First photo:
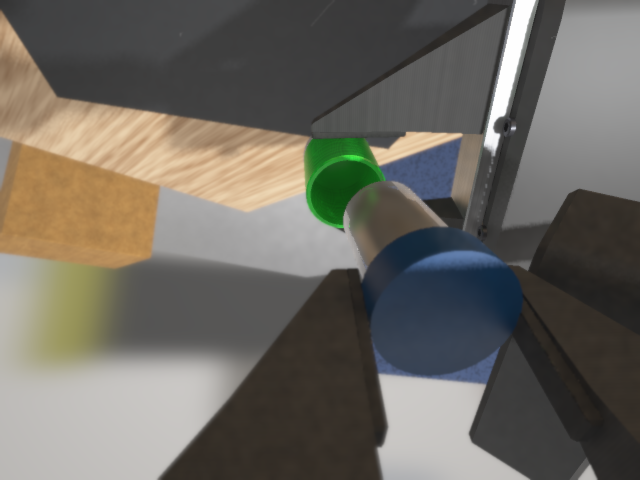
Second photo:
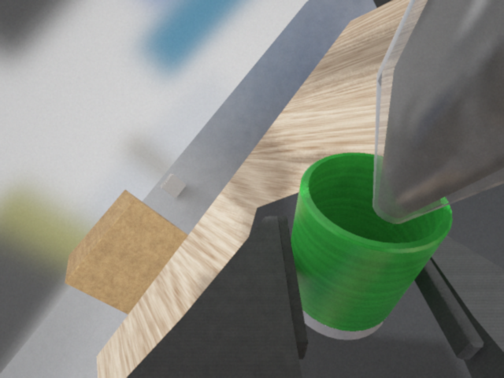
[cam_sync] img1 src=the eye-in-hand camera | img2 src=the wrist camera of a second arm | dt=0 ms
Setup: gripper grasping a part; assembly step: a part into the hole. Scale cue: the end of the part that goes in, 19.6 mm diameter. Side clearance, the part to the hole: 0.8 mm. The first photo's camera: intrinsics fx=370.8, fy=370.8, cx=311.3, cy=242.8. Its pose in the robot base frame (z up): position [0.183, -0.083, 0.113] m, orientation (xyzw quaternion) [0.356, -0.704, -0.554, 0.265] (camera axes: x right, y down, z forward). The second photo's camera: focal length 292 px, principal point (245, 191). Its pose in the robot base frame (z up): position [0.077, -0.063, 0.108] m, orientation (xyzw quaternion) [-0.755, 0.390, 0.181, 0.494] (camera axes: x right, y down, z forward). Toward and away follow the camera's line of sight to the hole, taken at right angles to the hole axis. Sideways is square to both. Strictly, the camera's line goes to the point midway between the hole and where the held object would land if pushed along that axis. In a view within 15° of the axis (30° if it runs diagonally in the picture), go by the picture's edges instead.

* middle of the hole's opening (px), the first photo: (346, 194)
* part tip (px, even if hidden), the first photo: (367, 195)
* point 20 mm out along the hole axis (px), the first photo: (355, 230)
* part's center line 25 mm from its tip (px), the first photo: (390, 231)
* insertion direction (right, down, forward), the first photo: [-0.04, -0.56, 0.83]
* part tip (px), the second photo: (389, 210)
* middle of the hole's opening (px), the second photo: (372, 192)
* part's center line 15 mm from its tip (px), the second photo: (454, 121)
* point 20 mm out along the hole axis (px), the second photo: (421, 68)
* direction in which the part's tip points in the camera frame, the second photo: [-0.13, 0.70, 0.70]
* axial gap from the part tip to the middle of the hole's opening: 1.7 mm
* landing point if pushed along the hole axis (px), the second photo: (385, 218)
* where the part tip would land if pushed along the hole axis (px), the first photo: (366, 193)
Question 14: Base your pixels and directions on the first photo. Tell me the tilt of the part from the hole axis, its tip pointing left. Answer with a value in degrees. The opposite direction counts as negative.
5
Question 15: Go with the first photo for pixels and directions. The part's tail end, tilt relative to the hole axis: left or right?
right
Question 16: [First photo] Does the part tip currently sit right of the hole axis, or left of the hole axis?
right
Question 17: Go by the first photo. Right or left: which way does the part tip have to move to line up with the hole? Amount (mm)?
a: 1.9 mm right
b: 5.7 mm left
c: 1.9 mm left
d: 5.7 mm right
b
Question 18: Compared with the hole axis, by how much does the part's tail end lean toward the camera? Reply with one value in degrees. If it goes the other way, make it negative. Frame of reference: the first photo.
7
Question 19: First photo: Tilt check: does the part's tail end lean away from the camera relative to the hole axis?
no
